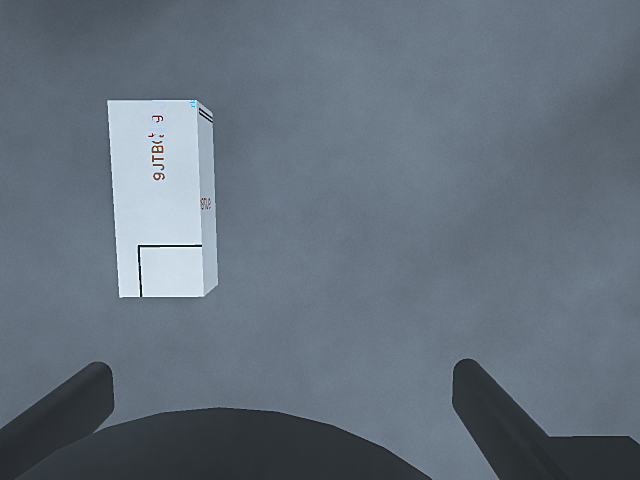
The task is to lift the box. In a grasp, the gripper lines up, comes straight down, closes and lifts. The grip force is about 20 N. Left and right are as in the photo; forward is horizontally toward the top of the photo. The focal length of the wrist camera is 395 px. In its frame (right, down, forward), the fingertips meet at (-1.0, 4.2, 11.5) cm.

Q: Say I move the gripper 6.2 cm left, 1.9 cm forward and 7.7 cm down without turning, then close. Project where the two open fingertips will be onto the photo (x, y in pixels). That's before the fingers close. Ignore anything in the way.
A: (65, 271) and (269, 270)

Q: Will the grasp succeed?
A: Yes

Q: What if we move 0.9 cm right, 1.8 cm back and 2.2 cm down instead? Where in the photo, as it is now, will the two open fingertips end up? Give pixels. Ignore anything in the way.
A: (177, 406) and (454, 404)

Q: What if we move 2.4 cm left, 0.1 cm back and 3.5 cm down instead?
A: (98, 345) and (355, 343)

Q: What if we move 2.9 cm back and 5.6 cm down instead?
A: (184, 389) and (405, 387)

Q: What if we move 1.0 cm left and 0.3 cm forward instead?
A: (82, 378) and (417, 375)
